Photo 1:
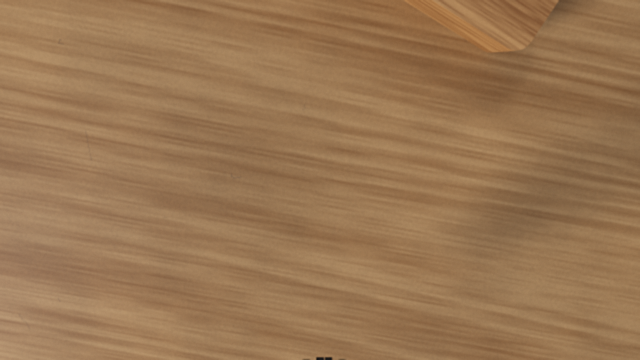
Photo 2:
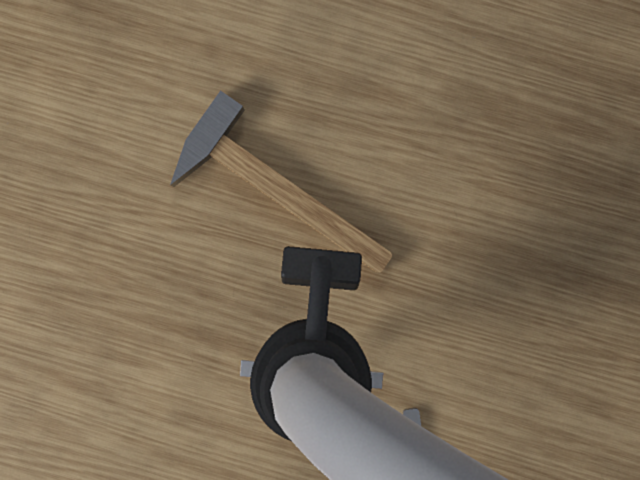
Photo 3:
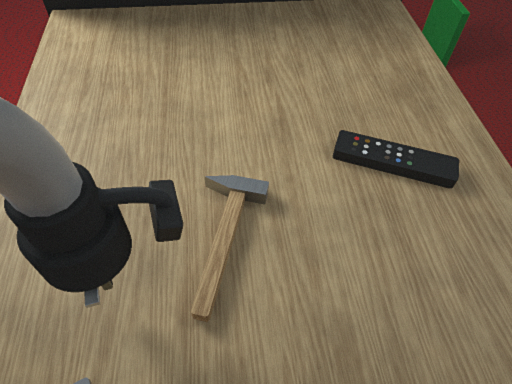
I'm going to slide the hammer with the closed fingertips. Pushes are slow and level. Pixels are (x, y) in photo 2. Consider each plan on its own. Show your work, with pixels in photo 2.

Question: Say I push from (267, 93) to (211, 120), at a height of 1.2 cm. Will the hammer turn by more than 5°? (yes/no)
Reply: Center of mass: (219, 142)
Looking along the push, its line passes 2.0 cm right of the center of mass.
Pushing on the right turns it counterclockwise.
Answer: yes

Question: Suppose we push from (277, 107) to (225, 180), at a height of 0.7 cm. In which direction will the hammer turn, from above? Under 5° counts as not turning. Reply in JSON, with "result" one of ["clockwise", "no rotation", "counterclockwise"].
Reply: Center of mass: (219, 142)
Looking along the push, its line passes 2.2 cm left of the center of mass.
Pushing on the left turns it clockwise.
Answer: {"result": "clockwise"}

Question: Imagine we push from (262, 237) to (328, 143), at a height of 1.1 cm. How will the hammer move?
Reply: Center of mass: (219, 142)
Looking along the push, its line passes 7.5 cm right of the center of mass.
Pushing on the right turns it counterclockwise.
Answer: It slides, and turns counterclockwise by about 40° (seen from above).
